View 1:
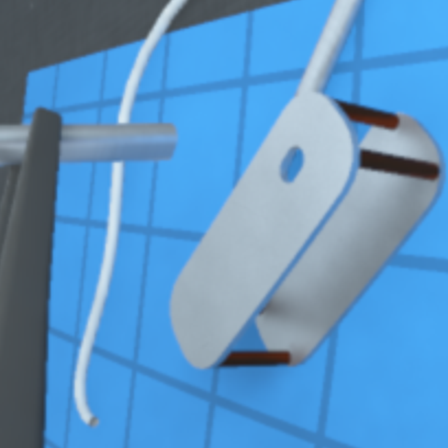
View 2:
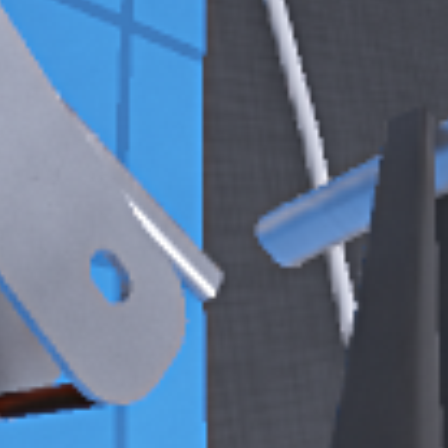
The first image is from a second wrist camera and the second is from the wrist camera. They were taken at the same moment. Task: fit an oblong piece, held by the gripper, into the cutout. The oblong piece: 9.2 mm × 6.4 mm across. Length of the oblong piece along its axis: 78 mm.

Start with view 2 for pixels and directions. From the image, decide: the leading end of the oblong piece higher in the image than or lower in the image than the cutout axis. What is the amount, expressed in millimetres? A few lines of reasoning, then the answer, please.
Tip at [278, 241], cutout at [110, 276]
Gap along the axis ≈ 37.5 mm
Pushed straight in, it lands at [113, 281]
Its miss has a component of 5.1 px toward the bottom of the picture
Scale that way ≈ 5.8 px/mm
Offset = 5.1 / 5.8 = 0.9 mm
Answer: lower, 0.9 mm

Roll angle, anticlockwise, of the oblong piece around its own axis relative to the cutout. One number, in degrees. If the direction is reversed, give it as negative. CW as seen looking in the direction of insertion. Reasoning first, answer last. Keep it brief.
Across its tip, its midline runs from [259, 220] to [297, 262]
Matched to the cutout, that would run from [259, 219] to [296, 262]
So it's rolled about 2° anticlockwise
Answer: 2

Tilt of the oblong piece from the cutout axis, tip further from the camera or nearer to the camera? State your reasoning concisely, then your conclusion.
If it were straight, the oblong piece would be seen about 52° from end-on
It's seen about 47° from end-on
Its back end leans 52 - 47 = 5° nearer to the camera, so its tip points further from the camera
Answer: further

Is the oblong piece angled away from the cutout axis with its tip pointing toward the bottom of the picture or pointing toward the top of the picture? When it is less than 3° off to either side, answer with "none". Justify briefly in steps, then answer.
Tip at [278, 241]
10 mm back along its center line: [322, 219]
If it were straight, that would be at [329, 228]
The difference has a component of 10.8 px toward the top of the picture
At about 6.75 px/mm, that's 10.8 / 6.75 = 1.6 mm
Its back end leans asin(1.6 / 10) = 9° that way, so its tip points toward the bottom of the picture
Answer: down

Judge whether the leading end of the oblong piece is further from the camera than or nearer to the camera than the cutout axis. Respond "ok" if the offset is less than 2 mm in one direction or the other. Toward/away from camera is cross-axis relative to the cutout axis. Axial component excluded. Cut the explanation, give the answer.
ok

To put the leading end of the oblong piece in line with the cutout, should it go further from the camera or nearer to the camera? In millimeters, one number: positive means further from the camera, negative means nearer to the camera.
-0.5
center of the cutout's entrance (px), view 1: [291, 164]
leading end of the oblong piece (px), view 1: [170, 141]
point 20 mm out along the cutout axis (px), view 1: [229, 154]
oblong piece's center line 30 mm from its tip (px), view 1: [44, 144]
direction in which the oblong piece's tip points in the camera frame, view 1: [0.93, -0.03, 0.36]
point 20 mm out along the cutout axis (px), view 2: [192, 256]
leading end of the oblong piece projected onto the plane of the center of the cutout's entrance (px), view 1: [293, 161]
